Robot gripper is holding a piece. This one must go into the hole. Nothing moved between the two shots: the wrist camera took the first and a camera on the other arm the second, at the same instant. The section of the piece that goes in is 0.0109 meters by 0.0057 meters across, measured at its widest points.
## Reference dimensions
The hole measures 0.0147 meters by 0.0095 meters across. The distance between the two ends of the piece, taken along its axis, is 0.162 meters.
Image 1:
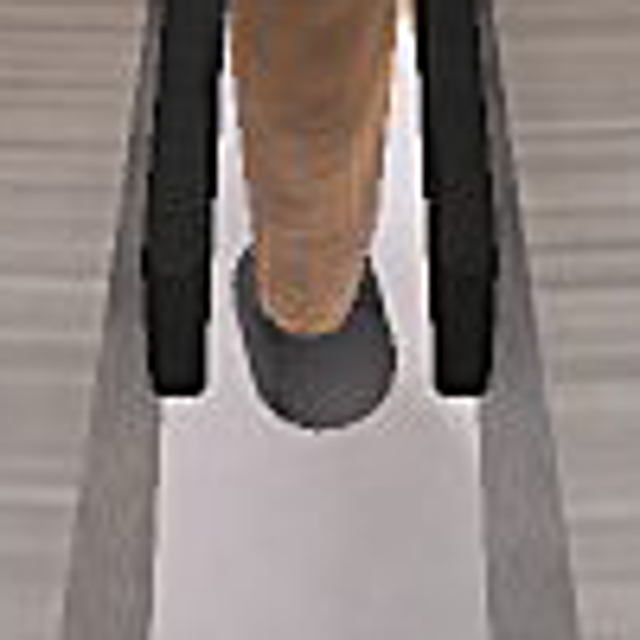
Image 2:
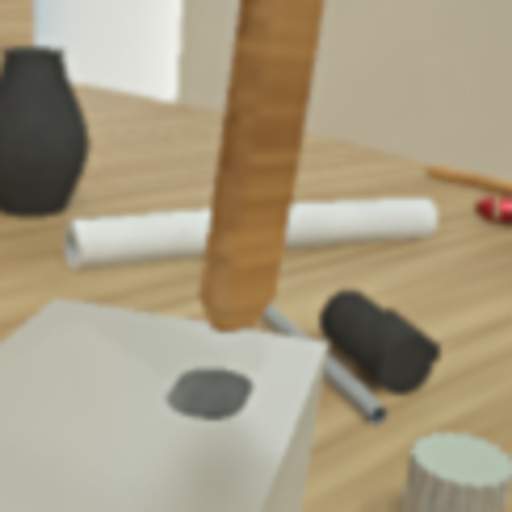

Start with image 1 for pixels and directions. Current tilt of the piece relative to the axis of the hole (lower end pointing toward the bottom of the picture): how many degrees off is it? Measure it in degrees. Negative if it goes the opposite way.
1

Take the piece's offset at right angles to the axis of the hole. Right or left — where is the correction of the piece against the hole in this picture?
Left

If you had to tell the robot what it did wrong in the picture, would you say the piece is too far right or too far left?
I'd say it's too far right.

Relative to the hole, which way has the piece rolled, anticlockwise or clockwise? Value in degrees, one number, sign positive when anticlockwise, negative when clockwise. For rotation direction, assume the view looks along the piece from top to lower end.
-30

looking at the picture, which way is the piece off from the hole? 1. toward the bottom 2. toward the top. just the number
2

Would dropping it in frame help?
Yes

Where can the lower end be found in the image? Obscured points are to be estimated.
[319, 265]

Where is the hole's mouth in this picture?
[313, 324]

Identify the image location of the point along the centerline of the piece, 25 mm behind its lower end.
[319, 173]

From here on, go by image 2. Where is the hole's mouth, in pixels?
[210, 392]

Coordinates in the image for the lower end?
[232, 325]

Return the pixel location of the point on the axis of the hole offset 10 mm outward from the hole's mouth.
[217, 315]

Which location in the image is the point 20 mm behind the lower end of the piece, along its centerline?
[258, 163]

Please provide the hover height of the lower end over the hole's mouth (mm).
8.2

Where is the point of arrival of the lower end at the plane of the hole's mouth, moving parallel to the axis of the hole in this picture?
[226, 386]

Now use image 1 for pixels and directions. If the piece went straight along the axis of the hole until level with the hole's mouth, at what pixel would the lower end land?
[327, 287]

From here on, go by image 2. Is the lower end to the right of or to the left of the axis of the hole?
Right

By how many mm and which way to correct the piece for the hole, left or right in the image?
1.9 mm left
